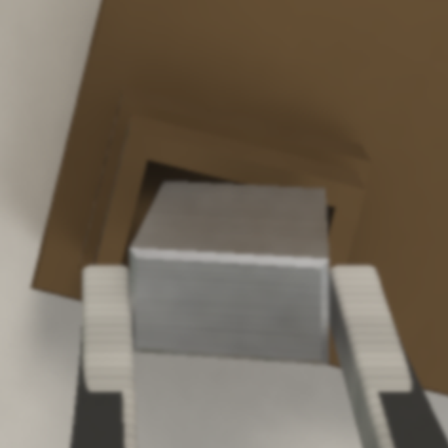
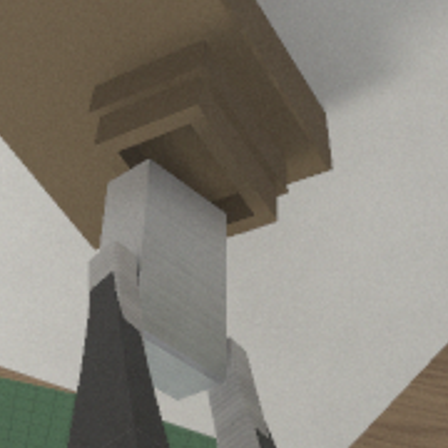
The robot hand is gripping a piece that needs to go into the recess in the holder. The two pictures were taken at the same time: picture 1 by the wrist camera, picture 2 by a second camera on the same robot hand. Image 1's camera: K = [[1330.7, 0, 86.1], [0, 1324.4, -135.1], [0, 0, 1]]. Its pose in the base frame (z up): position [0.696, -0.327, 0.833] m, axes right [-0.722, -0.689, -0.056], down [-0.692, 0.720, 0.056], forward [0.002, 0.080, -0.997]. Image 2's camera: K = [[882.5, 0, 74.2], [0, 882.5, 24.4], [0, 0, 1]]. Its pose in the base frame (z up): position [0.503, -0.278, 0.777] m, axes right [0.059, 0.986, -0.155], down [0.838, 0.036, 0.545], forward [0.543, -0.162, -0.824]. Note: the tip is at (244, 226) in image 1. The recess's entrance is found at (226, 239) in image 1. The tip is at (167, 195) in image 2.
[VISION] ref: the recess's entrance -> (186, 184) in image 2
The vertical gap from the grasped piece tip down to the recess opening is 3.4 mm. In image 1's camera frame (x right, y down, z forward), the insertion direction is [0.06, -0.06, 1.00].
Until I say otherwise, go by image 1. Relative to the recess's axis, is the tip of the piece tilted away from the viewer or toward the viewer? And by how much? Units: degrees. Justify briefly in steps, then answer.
Tip at (244, 226)
30 mm back along its center line: (232, 283)
If it were straight, that would be at (258, 301)
The difference has a component of 21.5 px toward the viewer
At about 7.59 px/mm, that's 21.5 / 7.59 = 2.8 mm
Its back end leans asin(2.8 / 30) = 5° that way, so its tip points away from the viewer
Answer: away, 5°

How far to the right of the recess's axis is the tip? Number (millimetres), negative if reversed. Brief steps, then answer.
Tip at (244, 226), recess at (226, 239)
Gap along the axis ≈ 3.4 mm
Pushed straight in, it lands at (242, 218)
Its miss has a component of 19.1 px to the right
Scale that way ≈ 6.51 px/mm
Offset = 19.1 / 6.51 = 2.9 mm
Answer: +2.9

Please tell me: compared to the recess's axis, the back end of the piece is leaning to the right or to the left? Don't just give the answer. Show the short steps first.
Tip at (244, 226)
30 mm back along its center line: (232, 283)
If it were straight, that would be at (258, 301)
The difference has a component of 22.4 px to the left
At about 7.77 px/mm, that's 22.4 / 7.77 = 2.9 mm
Its back end leans asin(2.9 / 30) = 6° that way, so its tip points to the right
Answer: left

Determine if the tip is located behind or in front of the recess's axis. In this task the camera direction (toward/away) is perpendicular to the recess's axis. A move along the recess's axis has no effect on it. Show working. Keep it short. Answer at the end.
Image 1: tip at (244, 226), recess at (226, 239)
Image 2: tip at (167, 195), recess at (186, 184)
Let g be the gap along the axis, d the offset away from image 1's camera, and s the offset to the right in image 1
s ≈ 2.9 mm
In image 1 it looks -1.7 mm out along the axis: 0.33 g + 0.94 d - 0.02 s = -1.7
In image 2 it looks 2.8 mm out along the axis: 0.69 g - 0.6 d - 0.41 s = 2.8
Solving: g = 3.3 mm, d = -2.9 mm
Answer: in front

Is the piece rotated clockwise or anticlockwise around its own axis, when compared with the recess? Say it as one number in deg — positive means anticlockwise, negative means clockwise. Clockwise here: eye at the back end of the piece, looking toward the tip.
+14

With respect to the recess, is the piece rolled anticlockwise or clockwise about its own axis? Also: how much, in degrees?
anticlockwise, 14°
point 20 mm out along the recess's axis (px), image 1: (233, 287)
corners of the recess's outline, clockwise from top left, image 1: (147, 159), (335, 207), (306, 319), (119, 271)
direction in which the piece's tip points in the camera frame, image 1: [0.17, 0.02, 0.99]
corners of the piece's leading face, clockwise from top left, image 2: (113, 180), (149, 159), (220, 210), (184, 229)
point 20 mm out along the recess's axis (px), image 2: (181, 251)
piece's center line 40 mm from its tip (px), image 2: (157, 365)
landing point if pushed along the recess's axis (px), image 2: (168, 184)
